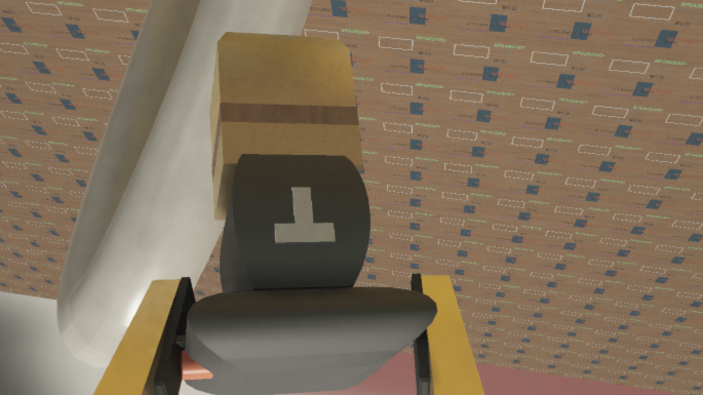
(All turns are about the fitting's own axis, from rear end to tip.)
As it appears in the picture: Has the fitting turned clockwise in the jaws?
yes
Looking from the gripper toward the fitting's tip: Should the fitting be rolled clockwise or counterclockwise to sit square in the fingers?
counterclockwise
